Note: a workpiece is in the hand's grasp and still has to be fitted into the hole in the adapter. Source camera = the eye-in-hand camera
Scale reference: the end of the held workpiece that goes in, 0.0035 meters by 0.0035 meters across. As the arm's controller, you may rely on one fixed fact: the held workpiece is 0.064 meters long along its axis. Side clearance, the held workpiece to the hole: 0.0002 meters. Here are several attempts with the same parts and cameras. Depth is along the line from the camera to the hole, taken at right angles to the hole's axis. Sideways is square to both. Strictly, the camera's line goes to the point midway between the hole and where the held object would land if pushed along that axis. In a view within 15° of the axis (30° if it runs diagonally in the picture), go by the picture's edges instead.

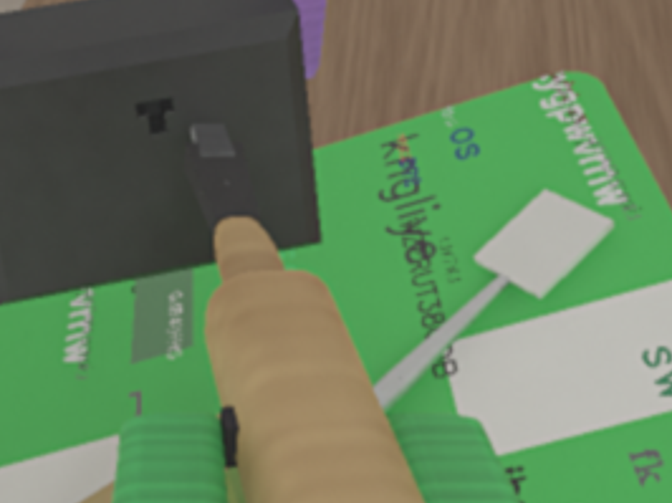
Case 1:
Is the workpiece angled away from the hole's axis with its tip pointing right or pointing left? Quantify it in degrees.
0°
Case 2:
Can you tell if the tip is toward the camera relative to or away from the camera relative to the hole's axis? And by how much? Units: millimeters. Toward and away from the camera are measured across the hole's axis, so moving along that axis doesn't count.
away, 3.8 mm
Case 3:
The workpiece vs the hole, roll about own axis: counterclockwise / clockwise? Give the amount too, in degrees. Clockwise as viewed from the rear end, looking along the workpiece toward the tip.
clockwise, 9°

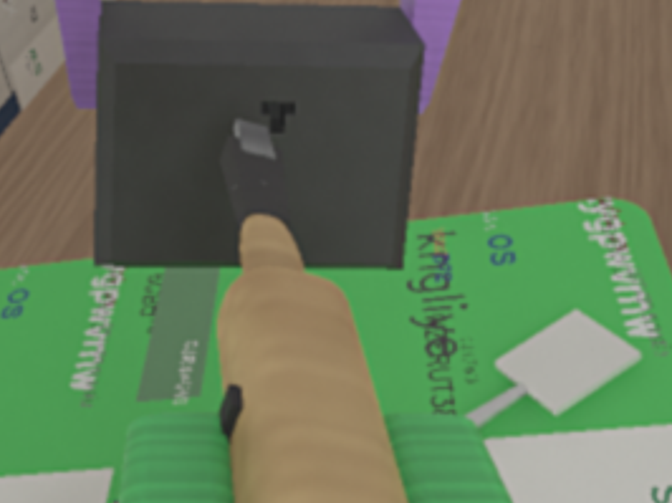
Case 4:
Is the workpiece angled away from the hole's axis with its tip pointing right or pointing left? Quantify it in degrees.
0°
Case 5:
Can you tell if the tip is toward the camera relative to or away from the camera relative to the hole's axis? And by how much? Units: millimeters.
toward, 3.0 mm
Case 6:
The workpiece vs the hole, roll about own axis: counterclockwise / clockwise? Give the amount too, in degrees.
clockwise, 15°

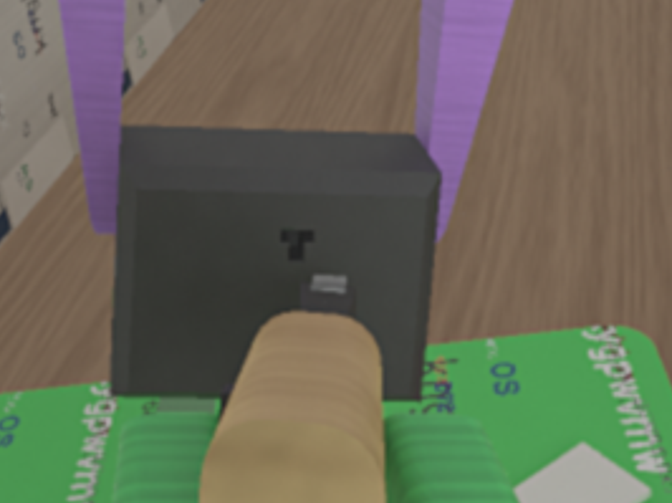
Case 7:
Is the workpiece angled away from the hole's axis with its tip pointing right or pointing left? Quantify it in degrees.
right, 6°
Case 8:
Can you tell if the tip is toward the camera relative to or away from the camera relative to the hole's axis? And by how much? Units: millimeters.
away, 1.7 mm
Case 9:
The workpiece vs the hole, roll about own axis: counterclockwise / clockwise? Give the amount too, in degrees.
counterclockwise, 1°

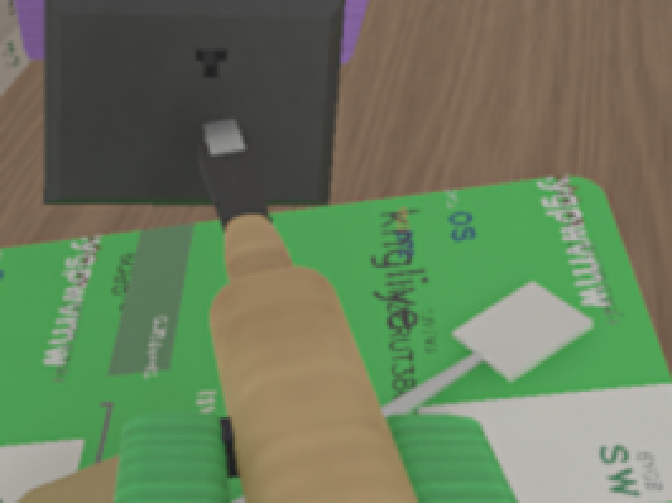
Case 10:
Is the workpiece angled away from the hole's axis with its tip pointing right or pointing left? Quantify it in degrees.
left, 2°
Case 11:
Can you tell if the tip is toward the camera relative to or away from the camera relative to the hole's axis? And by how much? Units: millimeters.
toward, 1.1 mm
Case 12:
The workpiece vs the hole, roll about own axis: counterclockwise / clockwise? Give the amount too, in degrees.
counterclockwise, 10°

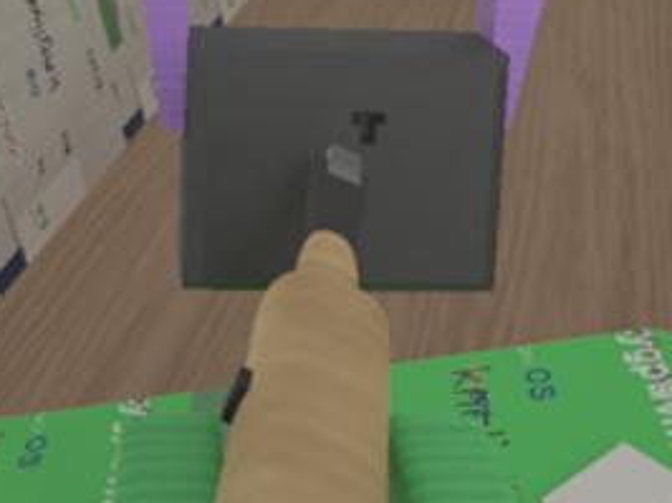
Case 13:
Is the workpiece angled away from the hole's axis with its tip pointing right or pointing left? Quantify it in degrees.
right, 13°
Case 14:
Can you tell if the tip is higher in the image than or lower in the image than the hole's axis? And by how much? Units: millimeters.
lower, 0.5 mm
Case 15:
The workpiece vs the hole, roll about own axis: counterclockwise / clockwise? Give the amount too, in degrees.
clockwise, 21°

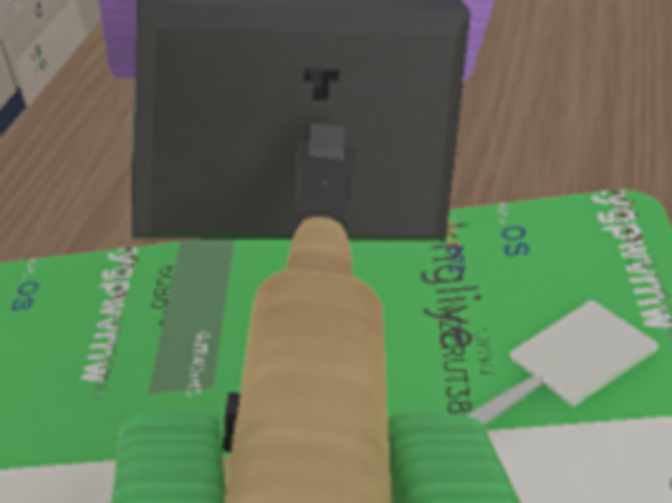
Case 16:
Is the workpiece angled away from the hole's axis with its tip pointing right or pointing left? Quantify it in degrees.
right, 10°
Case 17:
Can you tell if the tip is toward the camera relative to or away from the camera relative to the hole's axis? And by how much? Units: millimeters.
away, 2.3 mm
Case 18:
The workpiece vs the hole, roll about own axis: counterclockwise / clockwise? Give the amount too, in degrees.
0°

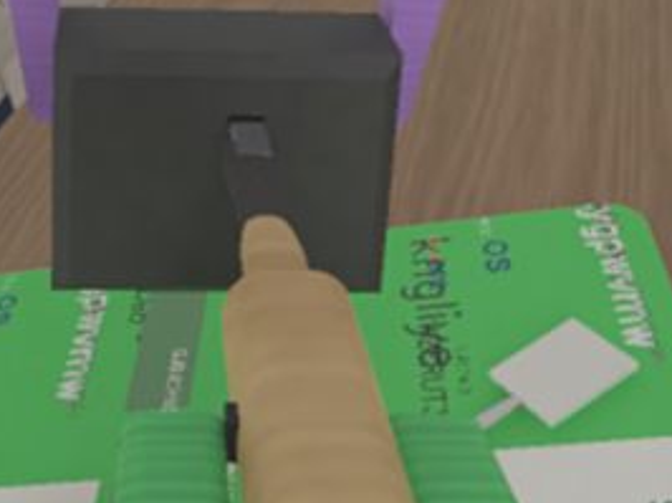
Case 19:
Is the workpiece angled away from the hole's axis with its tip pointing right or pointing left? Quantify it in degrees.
0°
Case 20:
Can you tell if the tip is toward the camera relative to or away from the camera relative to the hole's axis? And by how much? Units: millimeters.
0.0 mm
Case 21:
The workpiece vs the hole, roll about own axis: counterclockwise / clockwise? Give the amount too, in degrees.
0°

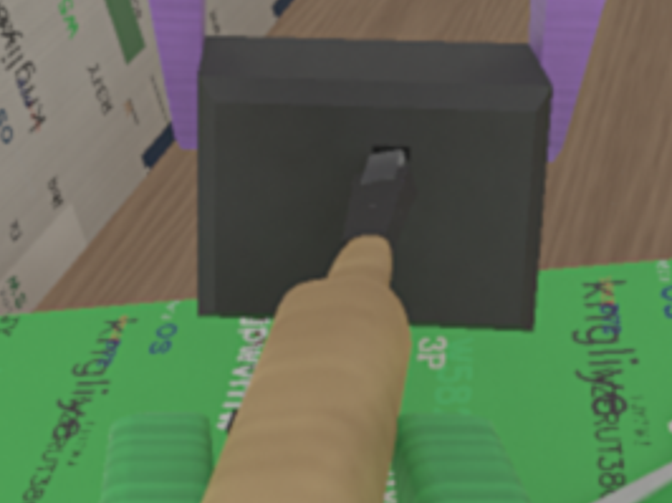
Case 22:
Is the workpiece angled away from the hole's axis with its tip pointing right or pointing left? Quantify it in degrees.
right, 10°
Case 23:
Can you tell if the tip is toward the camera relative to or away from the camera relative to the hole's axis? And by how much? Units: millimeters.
0.0 mm
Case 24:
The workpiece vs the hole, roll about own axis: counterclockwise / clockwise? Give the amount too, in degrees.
counterclockwise, 17°
